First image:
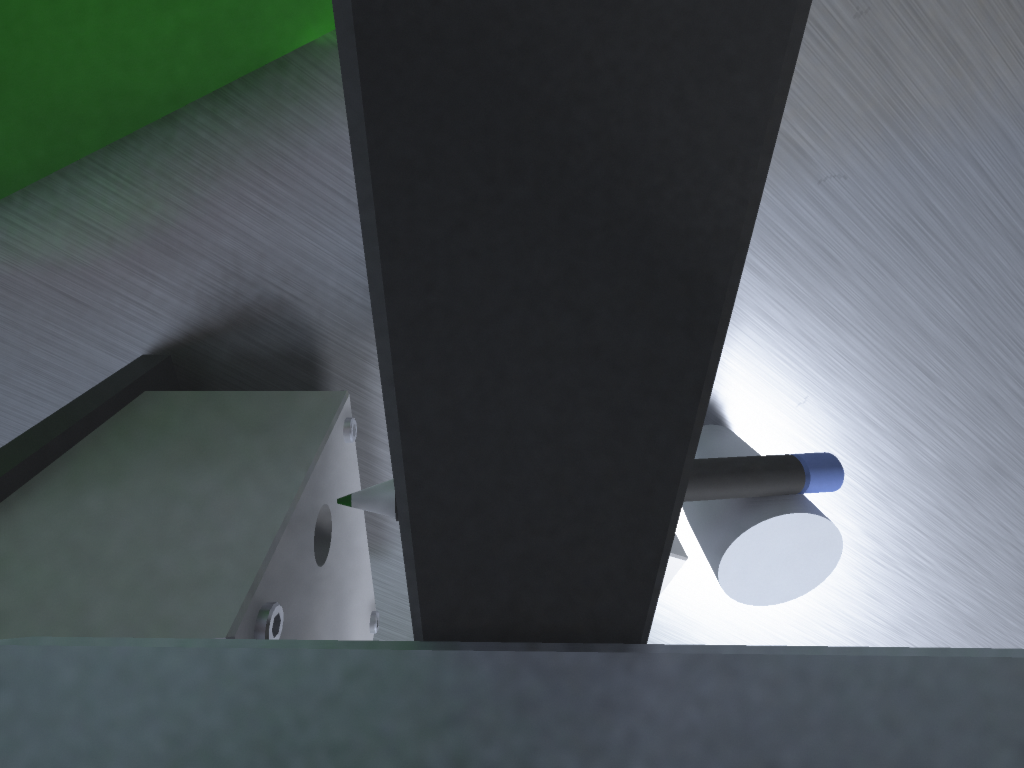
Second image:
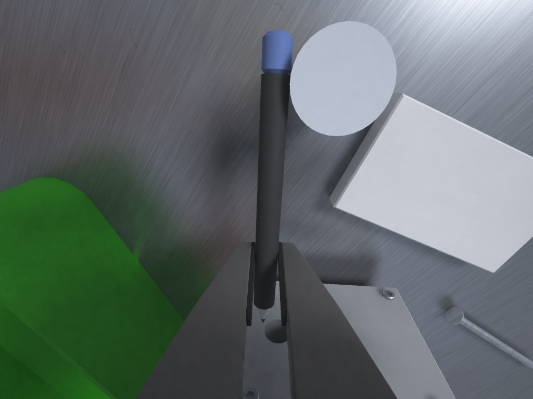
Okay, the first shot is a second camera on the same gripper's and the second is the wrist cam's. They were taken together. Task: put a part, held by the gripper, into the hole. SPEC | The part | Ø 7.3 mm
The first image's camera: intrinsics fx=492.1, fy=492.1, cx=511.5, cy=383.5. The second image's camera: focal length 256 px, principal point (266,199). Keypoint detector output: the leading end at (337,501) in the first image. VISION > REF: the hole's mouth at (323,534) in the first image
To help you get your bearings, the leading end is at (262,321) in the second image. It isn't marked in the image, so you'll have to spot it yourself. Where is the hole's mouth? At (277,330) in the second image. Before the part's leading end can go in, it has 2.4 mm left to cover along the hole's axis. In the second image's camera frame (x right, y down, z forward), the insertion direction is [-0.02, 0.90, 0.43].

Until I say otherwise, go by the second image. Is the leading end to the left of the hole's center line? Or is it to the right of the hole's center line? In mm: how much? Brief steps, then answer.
Leading end at (262,321), hole at (277,330)
Gap along the axis ≈ 2.4 mm
Pushed straight in, it lands at (262,326)
Its miss has a component of 15.1 px to the left
Scale that way ≈ 2.81 px/mm
Offset = 15.1 / 2.81 = 5.4 mm
Final answer: left, 5.4 mm
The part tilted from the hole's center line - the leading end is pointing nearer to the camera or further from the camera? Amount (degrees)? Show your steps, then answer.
If it were straight, the part would be seen about 39° from end-on
It's seen about 44° from end-on
Its back end leans 44 - 39 = 5° further from the camera, so its leading end points nearer to the camera
Final answer: nearer, 5°
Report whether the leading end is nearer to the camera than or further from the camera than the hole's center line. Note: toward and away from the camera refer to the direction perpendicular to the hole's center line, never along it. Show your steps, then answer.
The second image: leading end at (262,321), hole at (277,330)
The first image: leading end at (337,501), hole at (323,534)
Let g be the gap along the axis, d the offset away from the second image's camera, and s the offset to the right in the second image
s ≈ -5.4 mm
In the second image it looks 2.5 mm out along the axis: 0.61 g + 0.79 d + 0.03 s = 2.5
In the first image it looks 1.6 mm out along the axis: 0.96 g + 0.19 d + 0.18 s = 1.6
Solving: g = 2.4 mm, d = 1.5 mm
Final answer: further
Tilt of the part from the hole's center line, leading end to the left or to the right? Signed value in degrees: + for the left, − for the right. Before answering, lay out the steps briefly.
Leading end at (262,321)
50 mm back along its center line: (269,187)
If it were straight, that would be at (265,193)
The difference has a component of 3.6 px to the right
At about 3.59 px/mm, that's 3.6 / 3.59 = 1.0 mm
Its back end leans asin(1.0 / 50) = 1° that way, so its leading end points to the left
Final answer: 1
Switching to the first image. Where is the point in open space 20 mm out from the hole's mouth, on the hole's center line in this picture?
(451,531)
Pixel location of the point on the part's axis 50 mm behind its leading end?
(640,483)
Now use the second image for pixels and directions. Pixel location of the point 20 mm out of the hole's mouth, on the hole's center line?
(280,288)
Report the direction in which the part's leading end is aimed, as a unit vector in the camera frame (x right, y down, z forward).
[-0.04, 0.94, 0.35]
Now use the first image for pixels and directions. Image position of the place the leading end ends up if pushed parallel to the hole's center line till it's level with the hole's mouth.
(321,501)
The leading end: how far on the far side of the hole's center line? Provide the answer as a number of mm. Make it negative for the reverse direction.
-2.4
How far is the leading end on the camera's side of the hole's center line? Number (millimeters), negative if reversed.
2.4
